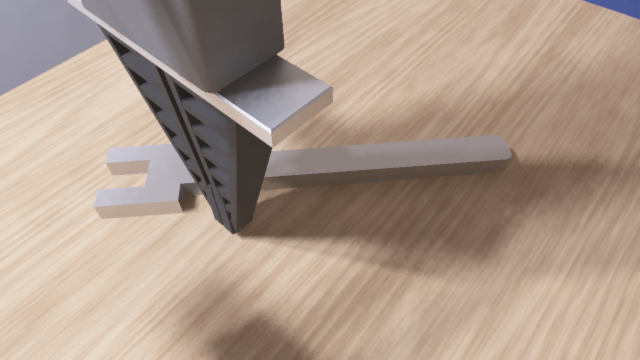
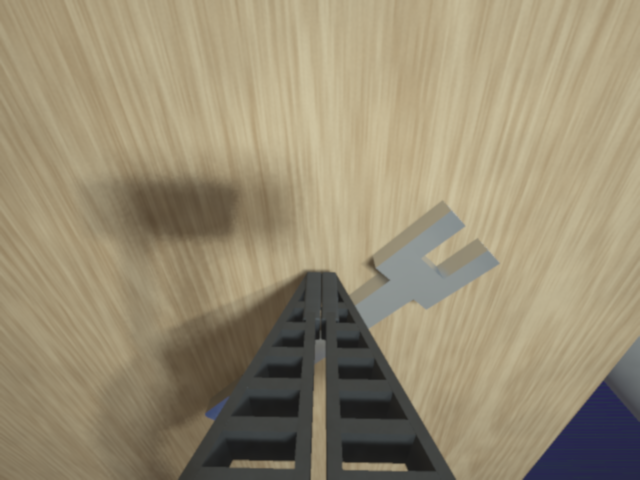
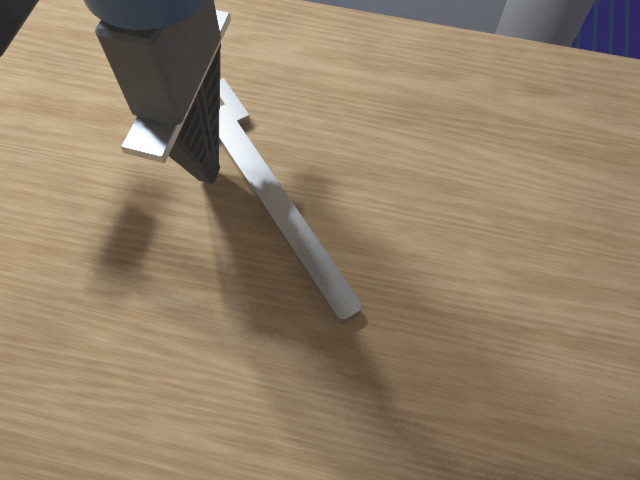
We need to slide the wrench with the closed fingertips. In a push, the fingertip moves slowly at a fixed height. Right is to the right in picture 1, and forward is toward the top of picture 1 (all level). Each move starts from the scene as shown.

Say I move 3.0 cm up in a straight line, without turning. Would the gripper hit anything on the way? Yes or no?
No

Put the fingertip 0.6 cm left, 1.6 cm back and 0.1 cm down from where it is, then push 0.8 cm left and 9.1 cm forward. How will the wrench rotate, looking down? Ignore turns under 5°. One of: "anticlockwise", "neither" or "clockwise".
clockwise

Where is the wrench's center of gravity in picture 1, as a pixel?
(290, 168)

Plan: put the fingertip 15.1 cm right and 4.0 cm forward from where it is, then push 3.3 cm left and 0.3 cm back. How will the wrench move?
It slides along with almost no turn.

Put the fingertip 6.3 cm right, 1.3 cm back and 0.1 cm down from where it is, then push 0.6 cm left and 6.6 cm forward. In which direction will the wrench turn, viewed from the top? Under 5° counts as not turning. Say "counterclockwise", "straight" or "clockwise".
counterclockwise

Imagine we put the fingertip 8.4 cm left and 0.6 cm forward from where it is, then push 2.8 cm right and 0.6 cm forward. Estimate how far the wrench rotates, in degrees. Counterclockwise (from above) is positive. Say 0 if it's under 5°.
0

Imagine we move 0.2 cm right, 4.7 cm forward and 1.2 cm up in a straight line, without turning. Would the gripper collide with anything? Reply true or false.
true

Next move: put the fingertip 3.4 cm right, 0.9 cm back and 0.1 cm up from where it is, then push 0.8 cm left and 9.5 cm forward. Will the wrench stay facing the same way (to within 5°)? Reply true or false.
false

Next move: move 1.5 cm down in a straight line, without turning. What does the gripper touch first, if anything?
The table

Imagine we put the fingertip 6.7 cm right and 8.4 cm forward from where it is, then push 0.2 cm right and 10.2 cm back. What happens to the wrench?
It slides, and turns clockwise by about 35° (seen from above).

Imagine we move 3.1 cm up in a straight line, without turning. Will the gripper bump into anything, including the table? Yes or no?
No

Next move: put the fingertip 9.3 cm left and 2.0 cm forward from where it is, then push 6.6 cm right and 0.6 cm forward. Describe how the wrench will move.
It slides along with almost no turn.
